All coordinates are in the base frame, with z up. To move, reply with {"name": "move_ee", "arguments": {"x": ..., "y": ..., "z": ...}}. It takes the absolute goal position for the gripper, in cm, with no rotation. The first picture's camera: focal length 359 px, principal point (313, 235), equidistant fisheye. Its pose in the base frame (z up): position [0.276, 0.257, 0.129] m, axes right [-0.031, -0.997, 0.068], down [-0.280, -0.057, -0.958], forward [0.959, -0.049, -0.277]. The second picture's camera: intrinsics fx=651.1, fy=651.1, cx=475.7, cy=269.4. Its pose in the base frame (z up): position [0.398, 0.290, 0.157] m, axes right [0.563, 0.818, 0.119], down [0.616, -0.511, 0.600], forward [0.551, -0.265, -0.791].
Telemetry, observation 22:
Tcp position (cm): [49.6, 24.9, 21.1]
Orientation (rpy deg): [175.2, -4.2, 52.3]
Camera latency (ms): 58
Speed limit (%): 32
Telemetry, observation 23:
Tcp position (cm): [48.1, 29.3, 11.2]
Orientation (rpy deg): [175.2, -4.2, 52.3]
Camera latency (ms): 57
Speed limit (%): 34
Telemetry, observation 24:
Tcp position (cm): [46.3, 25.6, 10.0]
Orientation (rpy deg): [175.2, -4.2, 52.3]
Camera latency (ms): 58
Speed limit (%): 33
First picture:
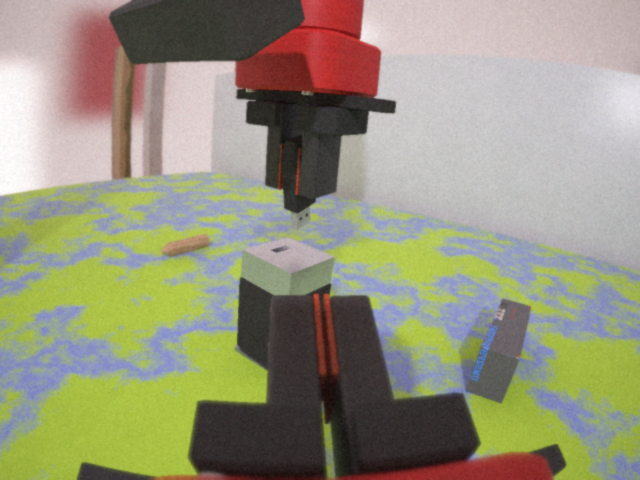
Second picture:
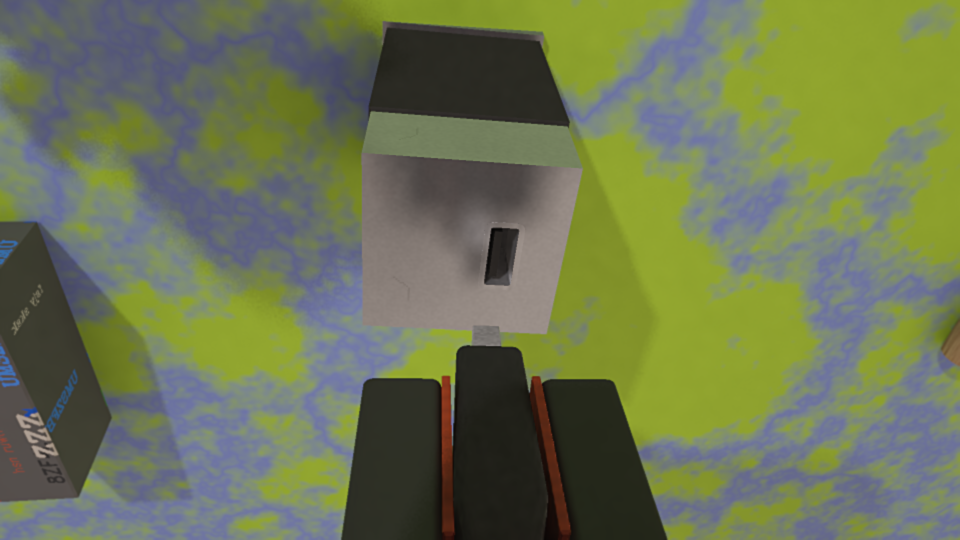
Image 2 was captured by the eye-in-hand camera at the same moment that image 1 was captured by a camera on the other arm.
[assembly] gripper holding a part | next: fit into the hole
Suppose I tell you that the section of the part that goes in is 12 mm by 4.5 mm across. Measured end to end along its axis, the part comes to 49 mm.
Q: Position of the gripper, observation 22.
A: [49.6, 24.9, 21.1]
